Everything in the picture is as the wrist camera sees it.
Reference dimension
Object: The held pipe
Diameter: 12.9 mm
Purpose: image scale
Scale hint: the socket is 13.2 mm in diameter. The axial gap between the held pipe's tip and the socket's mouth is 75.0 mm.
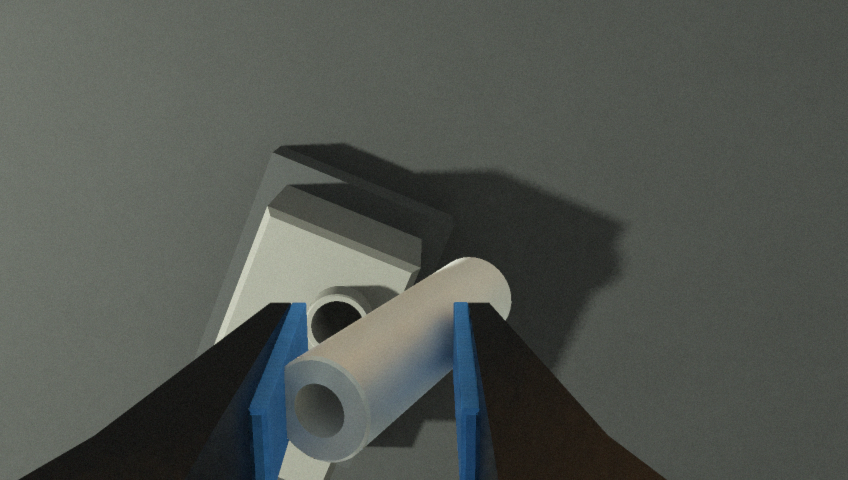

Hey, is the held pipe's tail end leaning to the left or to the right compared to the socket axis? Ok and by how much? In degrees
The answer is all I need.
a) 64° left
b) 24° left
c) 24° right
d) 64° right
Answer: b

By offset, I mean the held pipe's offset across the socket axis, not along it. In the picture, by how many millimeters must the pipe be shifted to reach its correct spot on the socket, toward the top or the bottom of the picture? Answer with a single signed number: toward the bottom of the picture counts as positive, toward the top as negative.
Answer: +30.1 mm

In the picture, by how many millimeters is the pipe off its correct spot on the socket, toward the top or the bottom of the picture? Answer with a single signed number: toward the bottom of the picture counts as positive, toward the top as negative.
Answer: -30.1 mm

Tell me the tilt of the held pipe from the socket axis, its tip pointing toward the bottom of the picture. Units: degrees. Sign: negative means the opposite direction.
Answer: -1
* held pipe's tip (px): (473, 296)
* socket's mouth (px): (337, 326)
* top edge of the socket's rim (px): (337, 301)
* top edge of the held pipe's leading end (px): (473, 257)
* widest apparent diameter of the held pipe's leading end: 81 px
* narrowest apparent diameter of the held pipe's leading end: 71 px
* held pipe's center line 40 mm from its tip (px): (352, 386)
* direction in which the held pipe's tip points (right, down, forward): [0.41, -0.22, 0.88]
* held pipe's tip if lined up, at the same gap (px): (293, 468)
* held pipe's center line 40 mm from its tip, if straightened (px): (489, 393)
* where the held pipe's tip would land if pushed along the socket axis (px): (458, 207)
